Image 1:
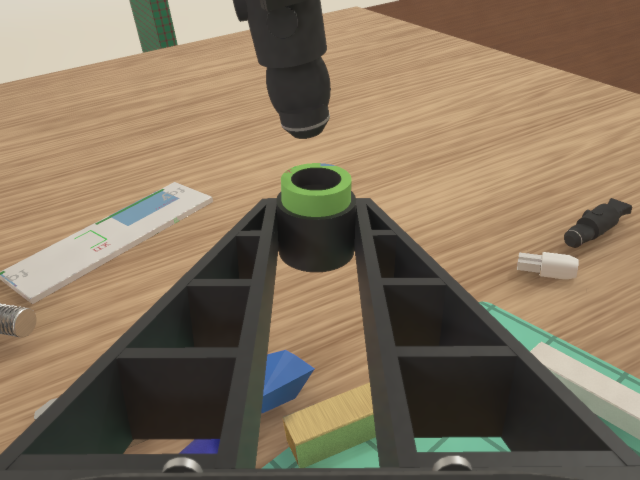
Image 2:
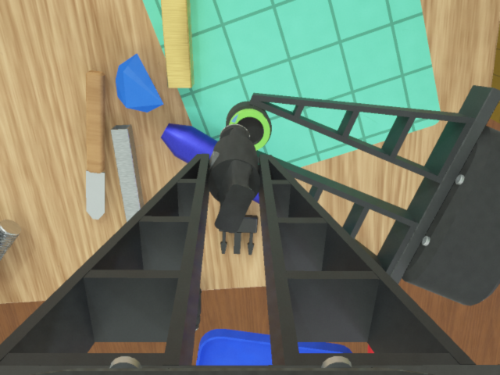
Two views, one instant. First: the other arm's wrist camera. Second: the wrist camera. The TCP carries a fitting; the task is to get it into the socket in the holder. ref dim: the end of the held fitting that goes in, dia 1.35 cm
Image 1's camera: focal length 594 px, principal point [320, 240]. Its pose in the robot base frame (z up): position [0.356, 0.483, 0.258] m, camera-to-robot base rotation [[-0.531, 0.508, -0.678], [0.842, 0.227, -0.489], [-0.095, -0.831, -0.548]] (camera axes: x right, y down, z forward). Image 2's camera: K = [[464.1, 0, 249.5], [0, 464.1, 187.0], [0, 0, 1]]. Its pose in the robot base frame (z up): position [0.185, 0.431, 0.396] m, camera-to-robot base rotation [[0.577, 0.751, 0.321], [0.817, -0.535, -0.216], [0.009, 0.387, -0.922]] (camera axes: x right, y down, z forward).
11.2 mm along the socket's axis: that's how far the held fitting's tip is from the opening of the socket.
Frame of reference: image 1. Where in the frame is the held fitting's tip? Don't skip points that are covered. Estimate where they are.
[307, 131]
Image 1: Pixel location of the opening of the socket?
[316, 178]
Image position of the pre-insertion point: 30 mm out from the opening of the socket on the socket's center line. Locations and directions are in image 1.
[315, 71]
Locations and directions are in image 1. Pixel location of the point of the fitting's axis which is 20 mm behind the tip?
[293, 61]
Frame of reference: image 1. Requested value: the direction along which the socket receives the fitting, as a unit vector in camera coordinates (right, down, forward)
[0.00, 0.84, 0.55]
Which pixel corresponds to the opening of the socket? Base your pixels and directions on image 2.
[249, 131]
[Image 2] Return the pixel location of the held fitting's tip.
[234, 135]
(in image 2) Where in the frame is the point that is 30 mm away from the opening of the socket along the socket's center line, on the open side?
[252, 145]
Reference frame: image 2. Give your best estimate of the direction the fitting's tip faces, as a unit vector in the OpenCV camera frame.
[-0.03, -0.46, 0.89]
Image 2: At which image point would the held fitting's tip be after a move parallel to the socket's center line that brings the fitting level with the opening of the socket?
[234, 130]
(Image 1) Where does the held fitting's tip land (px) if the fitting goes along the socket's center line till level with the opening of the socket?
[308, 168]
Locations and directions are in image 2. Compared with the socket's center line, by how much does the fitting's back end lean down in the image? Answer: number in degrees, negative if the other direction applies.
+10
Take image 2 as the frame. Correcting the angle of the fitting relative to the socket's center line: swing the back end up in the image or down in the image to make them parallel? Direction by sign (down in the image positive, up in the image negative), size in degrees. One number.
-10
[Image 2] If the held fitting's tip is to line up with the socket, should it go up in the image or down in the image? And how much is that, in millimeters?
0.3 mm down
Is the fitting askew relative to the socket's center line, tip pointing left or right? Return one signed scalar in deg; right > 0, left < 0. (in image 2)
+1
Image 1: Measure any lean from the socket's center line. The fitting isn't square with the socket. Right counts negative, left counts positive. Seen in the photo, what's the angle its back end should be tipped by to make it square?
-10°
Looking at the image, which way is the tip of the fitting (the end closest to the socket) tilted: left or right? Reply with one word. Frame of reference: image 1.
right
